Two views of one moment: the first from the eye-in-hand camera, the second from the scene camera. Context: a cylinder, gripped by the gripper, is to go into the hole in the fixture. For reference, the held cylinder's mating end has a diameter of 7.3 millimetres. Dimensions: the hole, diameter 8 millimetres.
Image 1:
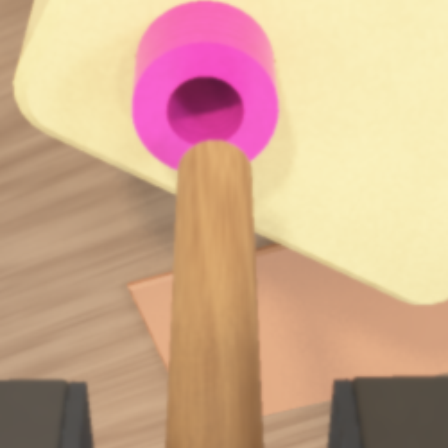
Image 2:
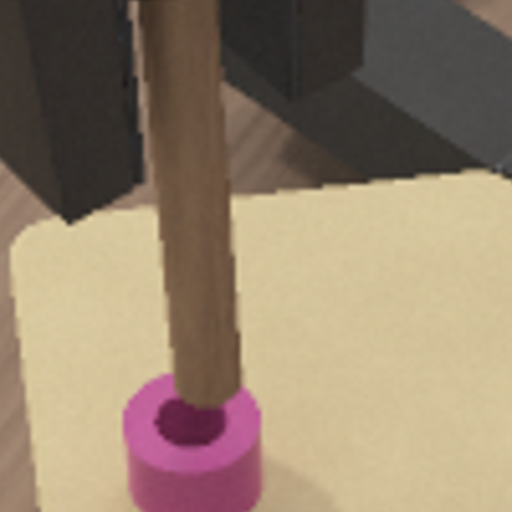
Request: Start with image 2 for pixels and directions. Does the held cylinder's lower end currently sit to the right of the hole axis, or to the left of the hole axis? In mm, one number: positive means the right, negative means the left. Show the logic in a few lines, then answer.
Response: Tip at (208, 381), hole at (191, 420)
Gap along the axis ≈ 7.6 mm
Pushed straight in, it lands at (211, 430)
Its miss has a component of 19.5 px to the right
Scale that way ≈ 9.26 px/mm
Offset = 19.5 / 9.26 = 2.1 mm
Answer: 2.1
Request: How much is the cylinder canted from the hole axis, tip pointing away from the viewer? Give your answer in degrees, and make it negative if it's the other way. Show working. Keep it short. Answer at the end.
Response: Tip at (208, 381)
30 mm back along its center line: (191, 170)
If it were straight, that would be at (192, 168)
The difference has a component of 2.2 px toward the viewer
At about 7.17 px/mm, that's 2.2 / 7.17 = 0.3 mm
Its rear end leans asin(0.3 / 30) = 1° that way, so its tip points away from the viewer
Answer: 1
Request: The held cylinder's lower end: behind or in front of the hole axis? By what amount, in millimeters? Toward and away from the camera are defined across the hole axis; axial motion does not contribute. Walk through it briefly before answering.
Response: Image 2: tip at (208, 381), hole at (191, 420)
Image 1: tip at (214, 173), hole at (205, 111)
Let g be the gap along the axis, d the offset away from image 2's camera, and s the offset to the right in image 2
s ≈ 2.1 mm
In image 2 it looks 4.0 mm out along the axis: 0.68 g + 0.74 d = 4.0
In image 1 it looks 5.8 mm out along the axis: 0.48 g - 0.73 d + 0.48 s = 5.8
Solving: g = 7.6 mm, d = -1.6 mm
Answer: 1.6 mm in front
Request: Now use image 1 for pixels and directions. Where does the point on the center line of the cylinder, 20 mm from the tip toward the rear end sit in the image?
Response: (214, 300)
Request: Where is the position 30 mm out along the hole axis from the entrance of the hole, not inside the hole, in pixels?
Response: (206, 293)
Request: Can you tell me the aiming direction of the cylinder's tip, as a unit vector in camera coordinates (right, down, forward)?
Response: [0.00, -0.69, 0.73]
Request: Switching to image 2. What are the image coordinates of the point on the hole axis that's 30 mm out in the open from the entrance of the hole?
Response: (174, 215)
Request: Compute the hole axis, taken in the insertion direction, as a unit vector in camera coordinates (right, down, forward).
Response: [0.00, 0.55, 0.84]
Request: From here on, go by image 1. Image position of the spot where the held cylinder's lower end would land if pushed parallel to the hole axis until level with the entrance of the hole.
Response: (214, 133)
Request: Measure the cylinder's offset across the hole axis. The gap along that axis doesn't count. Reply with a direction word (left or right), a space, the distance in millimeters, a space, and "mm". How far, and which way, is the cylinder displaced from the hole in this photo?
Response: right 0.9 mm
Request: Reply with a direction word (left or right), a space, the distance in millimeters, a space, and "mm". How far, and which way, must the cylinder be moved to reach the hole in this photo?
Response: left 0.9 mm
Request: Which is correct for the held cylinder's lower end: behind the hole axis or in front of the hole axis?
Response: Behind
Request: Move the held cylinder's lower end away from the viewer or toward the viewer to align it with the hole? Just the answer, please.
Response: Toward
